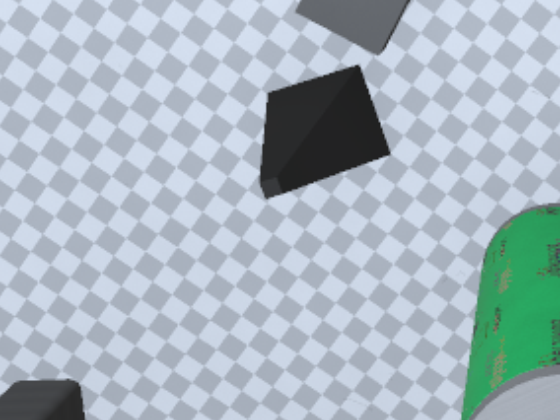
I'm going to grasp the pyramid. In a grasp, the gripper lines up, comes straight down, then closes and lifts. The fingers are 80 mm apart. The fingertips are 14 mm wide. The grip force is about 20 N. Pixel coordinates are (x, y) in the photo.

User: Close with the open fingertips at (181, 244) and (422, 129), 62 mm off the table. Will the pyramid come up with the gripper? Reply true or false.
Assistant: true
